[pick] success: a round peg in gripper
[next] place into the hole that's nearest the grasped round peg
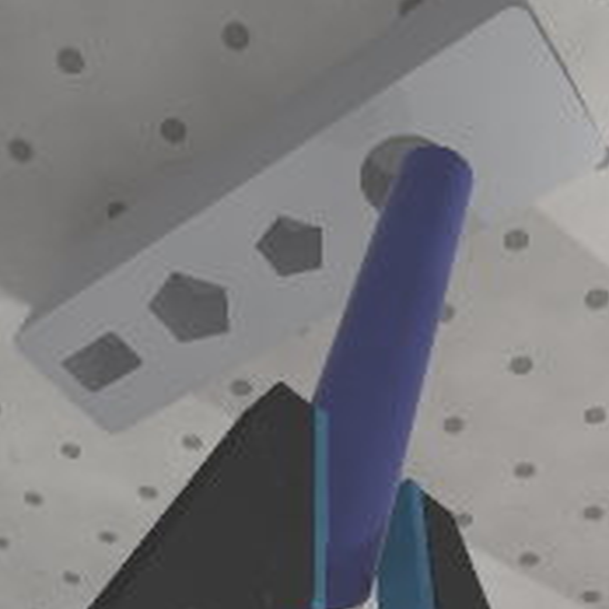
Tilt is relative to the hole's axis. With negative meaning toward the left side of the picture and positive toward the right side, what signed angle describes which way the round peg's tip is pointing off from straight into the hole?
+12°

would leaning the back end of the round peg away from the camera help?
no

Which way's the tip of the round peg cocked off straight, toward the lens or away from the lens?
Toward

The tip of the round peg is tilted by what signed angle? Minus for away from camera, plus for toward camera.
+8°

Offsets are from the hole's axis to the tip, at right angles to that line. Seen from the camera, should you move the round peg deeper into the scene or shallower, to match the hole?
Deeper

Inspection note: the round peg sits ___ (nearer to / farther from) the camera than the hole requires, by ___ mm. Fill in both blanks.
Nearer to, 5.5 mm

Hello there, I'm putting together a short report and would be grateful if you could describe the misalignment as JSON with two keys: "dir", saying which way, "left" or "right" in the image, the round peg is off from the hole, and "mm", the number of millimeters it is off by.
{"dir": "right", "mm": 6.1}

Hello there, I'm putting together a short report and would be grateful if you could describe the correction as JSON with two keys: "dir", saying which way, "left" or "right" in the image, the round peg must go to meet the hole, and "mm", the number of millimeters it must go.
{"dir": "left", "mm": 6.1}

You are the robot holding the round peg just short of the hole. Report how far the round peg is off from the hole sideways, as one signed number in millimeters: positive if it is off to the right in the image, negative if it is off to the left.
+6.1 mm
